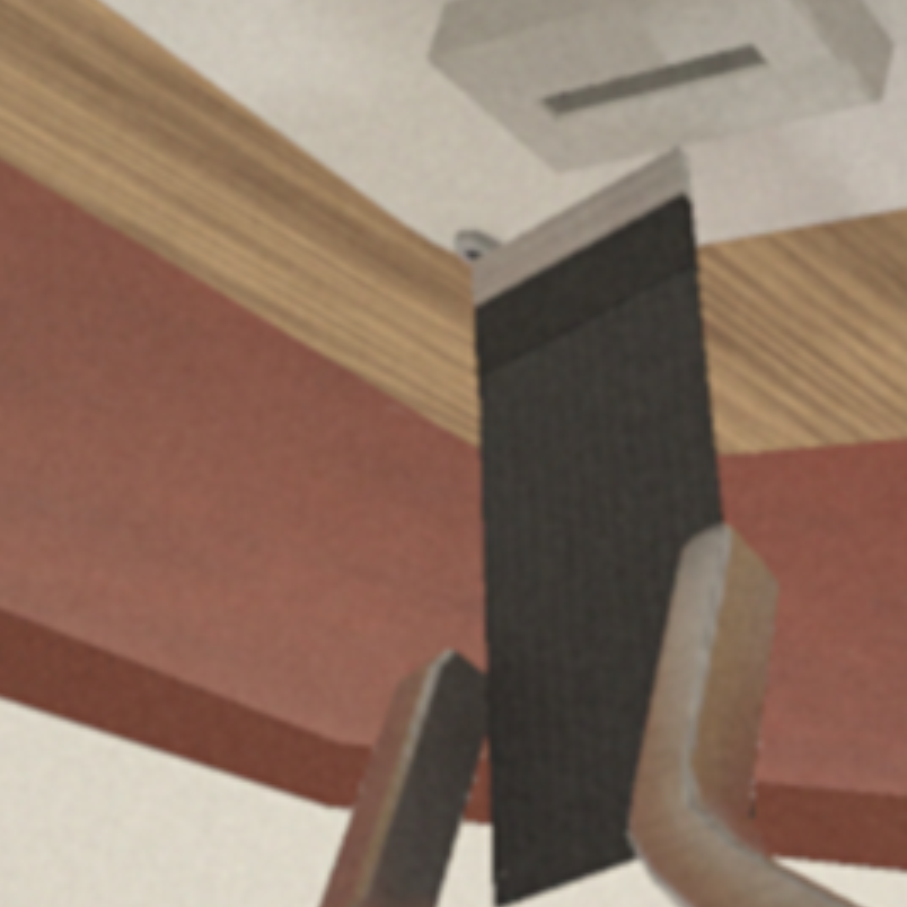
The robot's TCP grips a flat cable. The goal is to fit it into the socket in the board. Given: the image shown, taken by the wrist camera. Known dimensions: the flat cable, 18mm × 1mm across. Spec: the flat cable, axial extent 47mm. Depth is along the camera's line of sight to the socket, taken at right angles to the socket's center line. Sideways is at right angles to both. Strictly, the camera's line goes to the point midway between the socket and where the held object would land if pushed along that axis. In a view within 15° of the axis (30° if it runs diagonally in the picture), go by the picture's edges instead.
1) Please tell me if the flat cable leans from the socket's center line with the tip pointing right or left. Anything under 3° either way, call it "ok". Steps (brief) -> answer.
Tip at (577, 209)
30 mm back along its center line: (601, 591)
If it were straight, that would be at (460, 619)
The difference has a component of 124.7 px right
At about 17.36 px/mm, that's 124.7 / 17.36 = 7.2 mm
Its rear end leans asin(7.2 / 30) = 14° that way, so its tip points left
Answer: Left

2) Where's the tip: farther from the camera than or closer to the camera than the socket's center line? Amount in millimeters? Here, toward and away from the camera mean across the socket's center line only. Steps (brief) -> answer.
Tip at (577, 209), socket at (649, 84)
Gap along the axis ≈ 7.7 mm
Pushed straight in, it lands at (604, 114)
Its miss has a component of 44.9 px farther from the camera
Scale that way ≈ 8.6 px/mm
Offset = 44.9 / 8.6 = 5.2 mm
Answer: 5.2 mm farther

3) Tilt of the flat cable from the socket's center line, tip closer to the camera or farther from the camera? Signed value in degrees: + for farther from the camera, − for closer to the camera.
+16

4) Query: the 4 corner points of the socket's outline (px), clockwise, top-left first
(538, 102), (751, 47), (767, 66), (557, 118)

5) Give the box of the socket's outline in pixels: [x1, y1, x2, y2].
[538, 47, 767, 118]

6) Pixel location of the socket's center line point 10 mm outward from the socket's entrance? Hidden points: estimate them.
(613, 213)
